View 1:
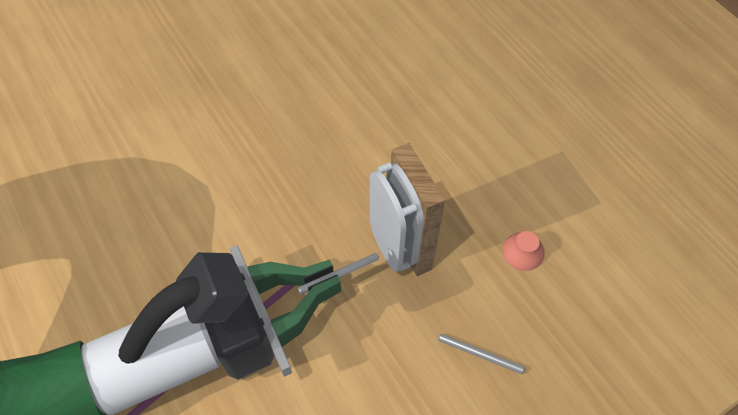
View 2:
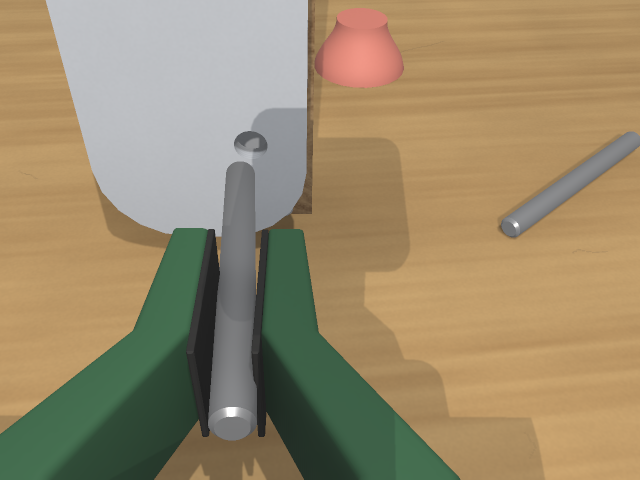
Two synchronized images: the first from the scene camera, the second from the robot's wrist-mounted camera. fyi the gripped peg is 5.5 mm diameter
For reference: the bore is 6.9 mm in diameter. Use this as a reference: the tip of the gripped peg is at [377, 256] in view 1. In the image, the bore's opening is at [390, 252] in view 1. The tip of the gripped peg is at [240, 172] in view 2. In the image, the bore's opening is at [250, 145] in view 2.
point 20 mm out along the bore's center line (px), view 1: [364, 263]
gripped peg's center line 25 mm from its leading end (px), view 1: [346, 270]
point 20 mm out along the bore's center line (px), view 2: [242, 207]
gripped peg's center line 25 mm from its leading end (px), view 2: [238, 245]
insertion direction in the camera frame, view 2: [-0.01, -0.67, 0.74]
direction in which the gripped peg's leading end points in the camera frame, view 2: [-0.09, -0.55, 0.83]
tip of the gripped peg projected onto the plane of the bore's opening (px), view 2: [244, 144]
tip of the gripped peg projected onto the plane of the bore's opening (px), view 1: [389, 250]

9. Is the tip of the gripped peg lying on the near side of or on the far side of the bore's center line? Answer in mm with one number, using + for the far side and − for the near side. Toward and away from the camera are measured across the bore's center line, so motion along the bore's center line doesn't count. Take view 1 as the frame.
0

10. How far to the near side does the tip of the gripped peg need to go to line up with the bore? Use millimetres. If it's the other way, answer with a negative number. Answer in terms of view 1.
0

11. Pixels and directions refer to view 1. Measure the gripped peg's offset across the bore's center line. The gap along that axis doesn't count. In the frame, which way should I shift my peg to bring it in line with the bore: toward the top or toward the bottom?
bottom

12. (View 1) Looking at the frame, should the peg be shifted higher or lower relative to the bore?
Lower

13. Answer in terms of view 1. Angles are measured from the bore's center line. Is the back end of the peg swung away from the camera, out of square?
No

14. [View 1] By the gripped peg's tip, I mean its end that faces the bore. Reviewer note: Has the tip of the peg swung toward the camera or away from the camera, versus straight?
The tip has swung 10° away from the camera.

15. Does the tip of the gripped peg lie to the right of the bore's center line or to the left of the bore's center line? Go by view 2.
left

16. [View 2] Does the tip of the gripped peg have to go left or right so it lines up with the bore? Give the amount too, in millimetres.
1 mm right
